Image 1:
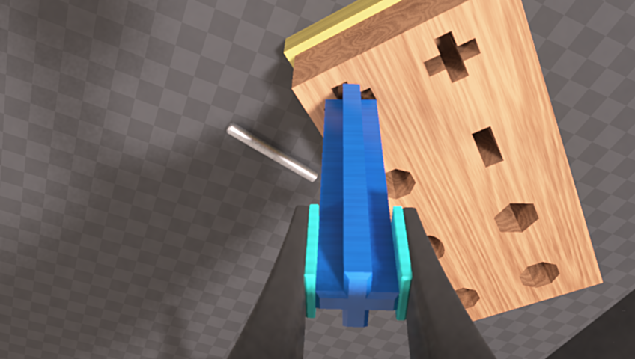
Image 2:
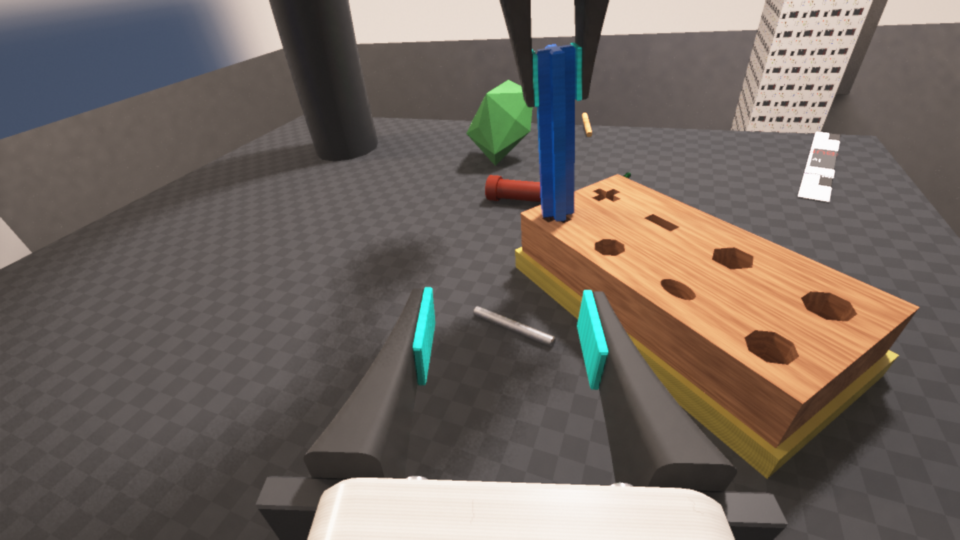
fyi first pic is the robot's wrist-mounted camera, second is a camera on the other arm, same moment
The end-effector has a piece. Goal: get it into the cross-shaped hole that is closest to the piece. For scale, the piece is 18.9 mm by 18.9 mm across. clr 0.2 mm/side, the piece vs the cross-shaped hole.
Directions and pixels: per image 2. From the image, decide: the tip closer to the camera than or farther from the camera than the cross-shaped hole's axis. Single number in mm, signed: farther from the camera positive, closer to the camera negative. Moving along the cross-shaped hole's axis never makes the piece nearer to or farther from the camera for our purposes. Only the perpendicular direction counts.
0.1
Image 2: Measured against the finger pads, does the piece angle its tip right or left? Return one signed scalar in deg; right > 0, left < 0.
0
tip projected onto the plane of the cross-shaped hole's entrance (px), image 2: [557, 215]
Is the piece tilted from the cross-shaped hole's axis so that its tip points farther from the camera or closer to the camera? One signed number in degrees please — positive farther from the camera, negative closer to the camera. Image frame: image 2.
0
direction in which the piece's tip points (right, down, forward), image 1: [0.04, -0.61, 0.80]
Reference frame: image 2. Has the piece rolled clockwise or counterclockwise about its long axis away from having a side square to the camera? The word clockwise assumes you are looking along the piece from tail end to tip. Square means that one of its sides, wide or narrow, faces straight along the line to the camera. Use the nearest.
counterclockwise
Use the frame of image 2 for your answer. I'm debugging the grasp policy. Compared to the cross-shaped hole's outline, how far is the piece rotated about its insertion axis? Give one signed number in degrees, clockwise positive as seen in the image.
28°
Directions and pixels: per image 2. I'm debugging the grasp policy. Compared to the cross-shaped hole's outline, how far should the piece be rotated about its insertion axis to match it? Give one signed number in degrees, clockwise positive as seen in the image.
-28°
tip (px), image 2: [557, 214]
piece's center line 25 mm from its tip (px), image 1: [351, 141]
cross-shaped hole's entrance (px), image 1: [350, 105]
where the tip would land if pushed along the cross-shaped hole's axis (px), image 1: [350, 104]
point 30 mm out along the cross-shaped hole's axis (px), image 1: [354, 150]
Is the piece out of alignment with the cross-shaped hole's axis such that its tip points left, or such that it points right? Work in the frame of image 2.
right
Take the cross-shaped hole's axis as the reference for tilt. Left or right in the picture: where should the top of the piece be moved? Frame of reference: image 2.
Right
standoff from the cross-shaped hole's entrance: 0.5 mm
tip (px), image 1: [350, 105]
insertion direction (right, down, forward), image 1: [0.00, -0.62, 0.79]
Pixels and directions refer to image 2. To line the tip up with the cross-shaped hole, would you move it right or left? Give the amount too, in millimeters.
0.0 mm
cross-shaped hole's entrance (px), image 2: [557, 215]
